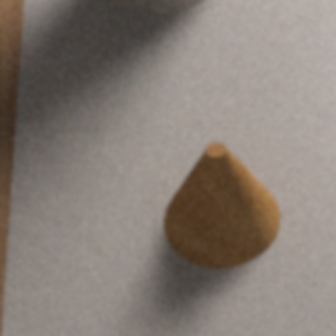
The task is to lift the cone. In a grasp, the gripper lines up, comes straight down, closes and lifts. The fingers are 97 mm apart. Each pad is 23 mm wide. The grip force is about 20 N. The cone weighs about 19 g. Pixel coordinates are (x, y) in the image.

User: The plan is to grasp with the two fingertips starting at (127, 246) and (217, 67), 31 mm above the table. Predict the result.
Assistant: A finger catches its edge, and pushes it aside.
